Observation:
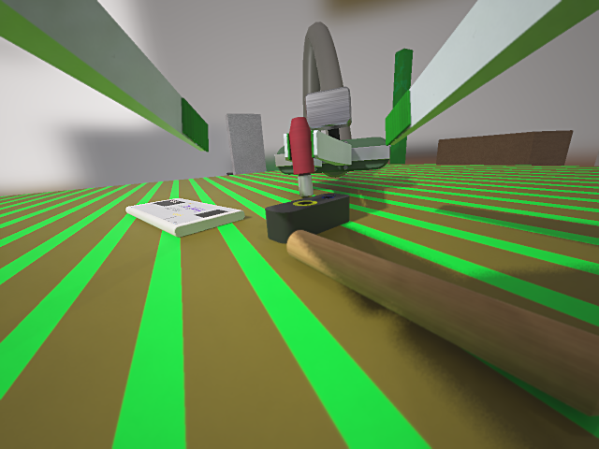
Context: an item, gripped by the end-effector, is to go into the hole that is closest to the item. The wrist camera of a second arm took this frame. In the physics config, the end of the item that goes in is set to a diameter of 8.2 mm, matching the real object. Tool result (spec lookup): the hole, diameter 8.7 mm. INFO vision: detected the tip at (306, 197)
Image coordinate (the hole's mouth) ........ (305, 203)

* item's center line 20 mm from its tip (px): (303, 163)
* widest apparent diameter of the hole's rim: 15 px
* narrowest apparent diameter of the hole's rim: 3 px
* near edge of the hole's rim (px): (305, 204)
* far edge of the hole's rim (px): (305, 201)
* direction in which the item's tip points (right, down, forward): [0.11, 0.98, 0.17]
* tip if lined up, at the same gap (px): (304, 198)
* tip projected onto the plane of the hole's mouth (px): (307, 202)

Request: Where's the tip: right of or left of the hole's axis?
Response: right

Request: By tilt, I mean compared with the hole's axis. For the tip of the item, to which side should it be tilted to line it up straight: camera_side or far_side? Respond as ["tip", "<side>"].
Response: ["tip", "far_side"]

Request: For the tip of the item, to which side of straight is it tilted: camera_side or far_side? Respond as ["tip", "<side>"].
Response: ["tip", "camera_side"]

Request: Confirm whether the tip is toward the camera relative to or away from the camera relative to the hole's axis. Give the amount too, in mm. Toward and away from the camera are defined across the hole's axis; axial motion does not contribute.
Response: Can't tell exactly from this view: probably between 3.0 mm toward and 10.0 mm away. I'd look again from closer, or from another side.

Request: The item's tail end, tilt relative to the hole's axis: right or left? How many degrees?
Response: 3 deg left

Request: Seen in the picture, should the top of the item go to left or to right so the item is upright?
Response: right
